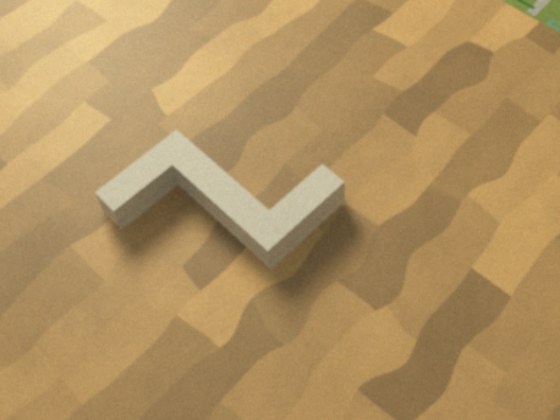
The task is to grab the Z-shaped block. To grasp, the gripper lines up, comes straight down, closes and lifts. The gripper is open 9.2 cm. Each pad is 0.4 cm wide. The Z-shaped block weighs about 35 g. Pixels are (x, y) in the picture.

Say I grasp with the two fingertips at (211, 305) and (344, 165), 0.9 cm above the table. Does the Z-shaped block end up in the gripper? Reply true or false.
true
